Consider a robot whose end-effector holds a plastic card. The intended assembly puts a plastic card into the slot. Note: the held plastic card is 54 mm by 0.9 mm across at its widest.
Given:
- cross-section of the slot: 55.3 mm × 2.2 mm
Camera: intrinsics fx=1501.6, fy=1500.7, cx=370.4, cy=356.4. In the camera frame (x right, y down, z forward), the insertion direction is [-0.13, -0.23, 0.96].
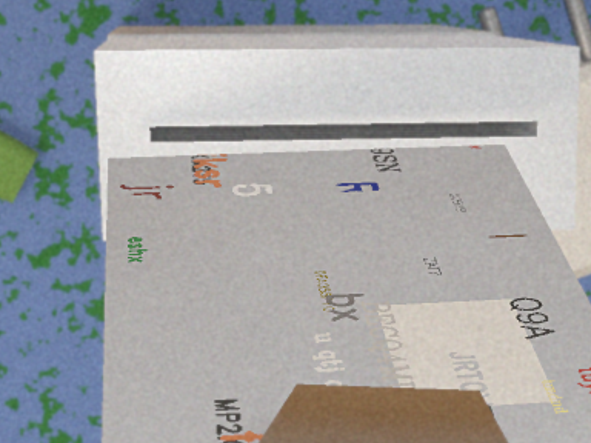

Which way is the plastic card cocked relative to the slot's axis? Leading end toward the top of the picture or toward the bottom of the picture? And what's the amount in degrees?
Up, 18°
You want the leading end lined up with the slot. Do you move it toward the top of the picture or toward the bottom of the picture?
Up
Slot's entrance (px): [346, 131]
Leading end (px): [309, 153]
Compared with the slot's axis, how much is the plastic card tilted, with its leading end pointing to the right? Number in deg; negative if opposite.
-1
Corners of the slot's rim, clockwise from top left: [150, 126], [536, 121], [536, 136], [151, 142]
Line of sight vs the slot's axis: 8°
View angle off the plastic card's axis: 24°
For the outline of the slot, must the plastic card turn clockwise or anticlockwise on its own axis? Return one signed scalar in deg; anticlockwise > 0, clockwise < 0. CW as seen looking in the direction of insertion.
-1
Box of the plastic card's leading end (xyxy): [118, 144, 494, 163]
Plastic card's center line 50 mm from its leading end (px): [358, 340]
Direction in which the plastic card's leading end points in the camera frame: [-0.14, -0.52, 0.84]
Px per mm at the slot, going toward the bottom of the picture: 7.1
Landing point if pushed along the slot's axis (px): [303, 146]
